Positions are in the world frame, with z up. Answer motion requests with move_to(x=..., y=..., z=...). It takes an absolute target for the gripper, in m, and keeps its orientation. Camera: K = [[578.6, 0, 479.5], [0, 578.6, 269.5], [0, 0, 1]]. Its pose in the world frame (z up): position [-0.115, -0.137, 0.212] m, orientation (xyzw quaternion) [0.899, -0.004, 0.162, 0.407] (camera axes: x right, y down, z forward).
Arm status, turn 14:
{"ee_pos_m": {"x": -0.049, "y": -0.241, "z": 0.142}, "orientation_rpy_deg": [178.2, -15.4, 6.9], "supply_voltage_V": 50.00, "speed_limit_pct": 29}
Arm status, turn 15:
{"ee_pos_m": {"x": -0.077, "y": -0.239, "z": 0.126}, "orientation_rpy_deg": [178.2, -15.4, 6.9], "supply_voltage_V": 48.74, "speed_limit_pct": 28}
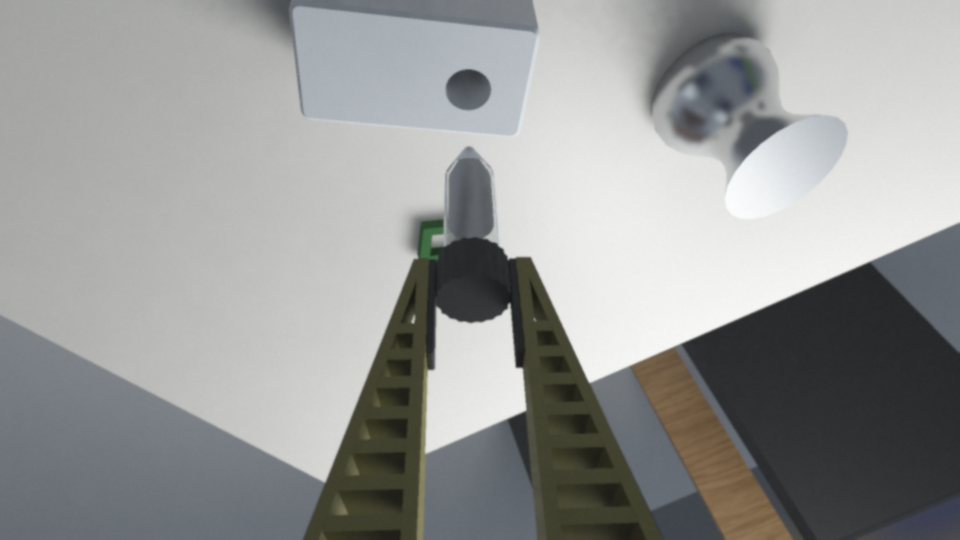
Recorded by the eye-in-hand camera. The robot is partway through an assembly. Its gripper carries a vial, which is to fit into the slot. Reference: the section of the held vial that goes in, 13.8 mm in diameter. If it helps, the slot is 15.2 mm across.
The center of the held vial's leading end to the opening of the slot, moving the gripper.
move_to(x=-0.068, y=-0.239, z=0.094)
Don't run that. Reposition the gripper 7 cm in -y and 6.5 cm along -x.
move_to(x=-0.142, y=-0.309, z=0.126)
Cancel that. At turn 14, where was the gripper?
{"x": -0.049, "y": -0.241, "z": 0.142}
